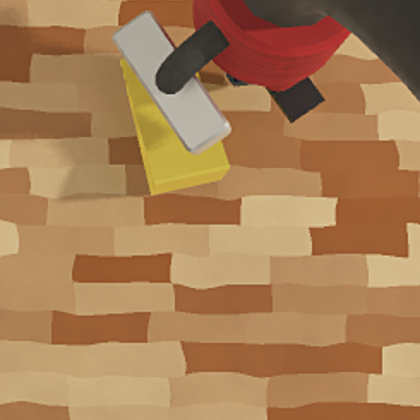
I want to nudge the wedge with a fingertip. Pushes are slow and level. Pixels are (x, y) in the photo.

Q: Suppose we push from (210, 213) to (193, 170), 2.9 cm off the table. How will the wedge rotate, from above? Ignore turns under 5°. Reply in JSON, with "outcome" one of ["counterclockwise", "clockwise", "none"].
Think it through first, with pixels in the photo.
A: In the photo, it goes mostly up.
The center of mass is at (176, 134). Projected to the push's height, it's at (178, 130).
The push's line passes through the center of mass.
Pushing up, through the center of mass, slides it with almost no turn.
Answer: {"outcome": "none"}
